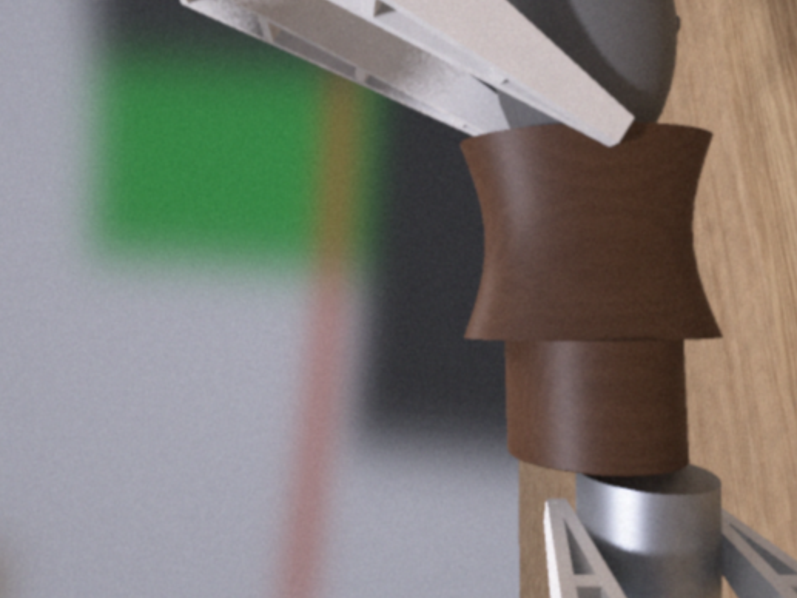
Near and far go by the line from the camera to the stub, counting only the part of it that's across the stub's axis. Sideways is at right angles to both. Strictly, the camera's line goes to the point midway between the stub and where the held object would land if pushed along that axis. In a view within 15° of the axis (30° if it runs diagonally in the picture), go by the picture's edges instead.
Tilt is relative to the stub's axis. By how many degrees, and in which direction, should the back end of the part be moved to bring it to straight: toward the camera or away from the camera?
3°, toward the camera
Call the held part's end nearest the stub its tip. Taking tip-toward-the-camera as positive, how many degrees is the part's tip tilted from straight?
3 degrees
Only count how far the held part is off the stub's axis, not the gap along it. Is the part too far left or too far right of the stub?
left
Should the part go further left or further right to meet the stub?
right
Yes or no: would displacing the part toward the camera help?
Yes
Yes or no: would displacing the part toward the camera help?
Yes
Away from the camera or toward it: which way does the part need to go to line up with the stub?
toward
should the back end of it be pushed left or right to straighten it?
right
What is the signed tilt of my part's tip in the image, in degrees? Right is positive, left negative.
2°
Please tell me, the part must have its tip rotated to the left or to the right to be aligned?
To the left.
